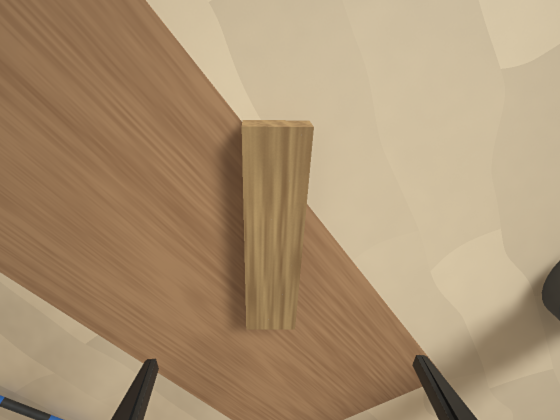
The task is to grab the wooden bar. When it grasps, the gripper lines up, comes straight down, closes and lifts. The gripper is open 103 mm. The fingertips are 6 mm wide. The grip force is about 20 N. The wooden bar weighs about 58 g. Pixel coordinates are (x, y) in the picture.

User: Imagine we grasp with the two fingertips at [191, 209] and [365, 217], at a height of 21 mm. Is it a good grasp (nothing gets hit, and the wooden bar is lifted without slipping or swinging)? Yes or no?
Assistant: No
